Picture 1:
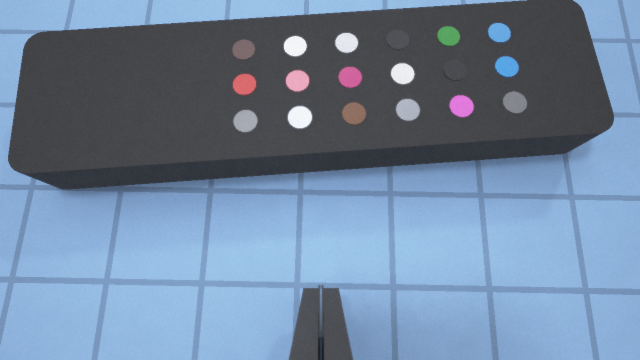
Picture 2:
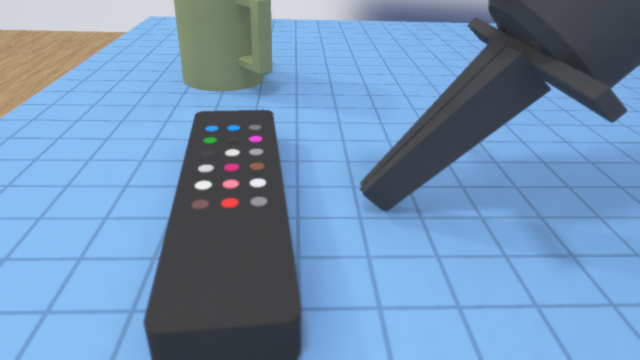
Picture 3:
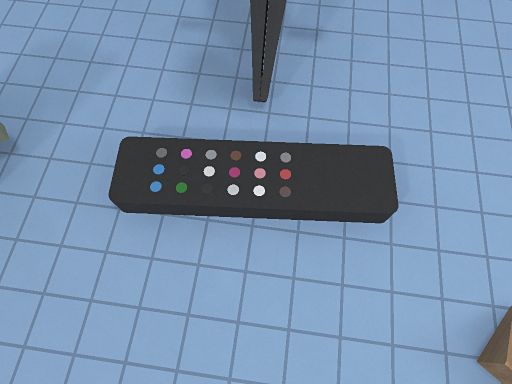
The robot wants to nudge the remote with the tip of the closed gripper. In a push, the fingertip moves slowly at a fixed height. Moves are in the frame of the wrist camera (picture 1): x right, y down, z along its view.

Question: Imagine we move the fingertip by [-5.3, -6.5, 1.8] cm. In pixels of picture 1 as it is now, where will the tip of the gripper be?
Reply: [163, 96]

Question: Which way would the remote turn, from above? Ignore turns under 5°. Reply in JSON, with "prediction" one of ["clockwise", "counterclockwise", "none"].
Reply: {"prediction": "clockwise"}
